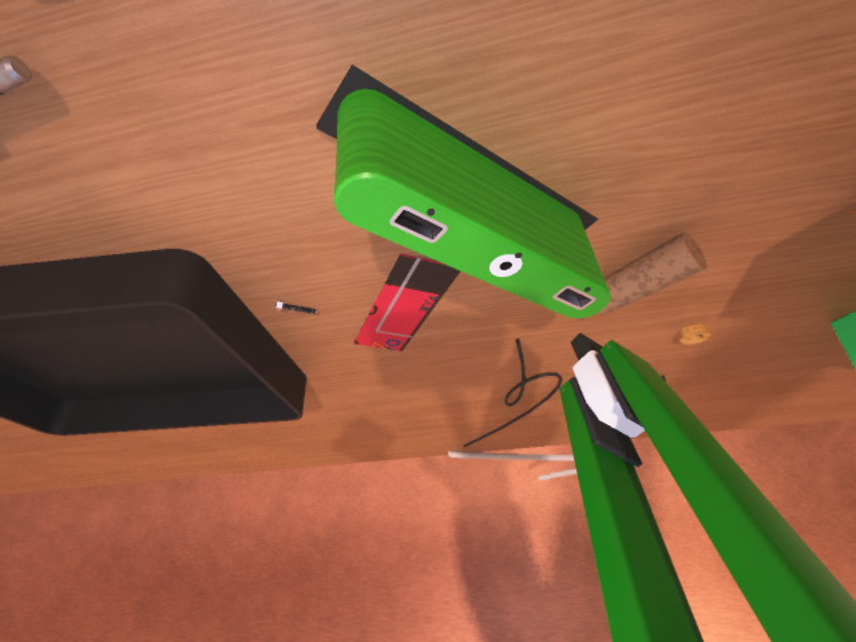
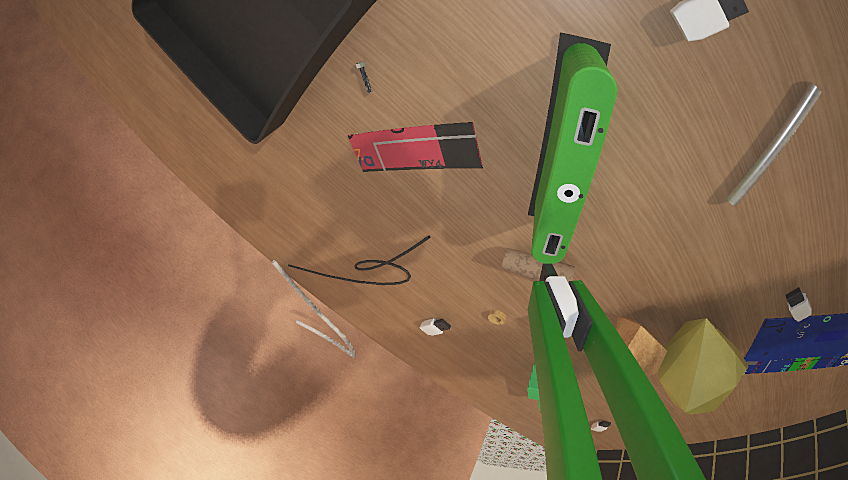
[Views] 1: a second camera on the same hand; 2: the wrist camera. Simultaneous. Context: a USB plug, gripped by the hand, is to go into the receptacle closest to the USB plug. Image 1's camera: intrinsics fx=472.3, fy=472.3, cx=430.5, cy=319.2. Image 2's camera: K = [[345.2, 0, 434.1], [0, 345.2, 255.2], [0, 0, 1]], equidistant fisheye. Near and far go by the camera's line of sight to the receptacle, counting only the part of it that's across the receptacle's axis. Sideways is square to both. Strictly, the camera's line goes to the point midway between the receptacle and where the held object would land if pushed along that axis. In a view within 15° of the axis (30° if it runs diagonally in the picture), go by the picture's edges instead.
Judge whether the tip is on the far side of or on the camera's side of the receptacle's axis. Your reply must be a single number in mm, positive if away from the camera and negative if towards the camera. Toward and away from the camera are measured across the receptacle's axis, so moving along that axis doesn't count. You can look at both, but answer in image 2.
2
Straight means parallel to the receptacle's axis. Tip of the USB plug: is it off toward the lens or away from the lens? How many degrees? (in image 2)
Away from the lens, 14°
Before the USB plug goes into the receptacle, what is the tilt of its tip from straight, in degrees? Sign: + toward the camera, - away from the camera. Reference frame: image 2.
-14°
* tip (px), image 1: (589, 345)
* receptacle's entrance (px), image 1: (574, 298)
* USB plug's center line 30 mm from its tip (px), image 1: (622, 414)
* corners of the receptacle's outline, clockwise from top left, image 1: (556, 296), (567, 287), (592, 299), (581, 307)
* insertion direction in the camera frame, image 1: [-0.09, -0.81, 0.58]
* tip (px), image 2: (545, 274)
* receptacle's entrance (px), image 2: (552, 244)
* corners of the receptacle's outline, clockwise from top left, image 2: (550, 234), (560, 236), (554, 254), (544, 252)
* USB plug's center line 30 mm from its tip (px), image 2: (564, 321)
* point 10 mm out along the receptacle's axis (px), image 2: (551, 260)
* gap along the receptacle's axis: 16 mm
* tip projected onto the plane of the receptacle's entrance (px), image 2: (546, 248)
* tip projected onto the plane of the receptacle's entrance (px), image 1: (575, 304)
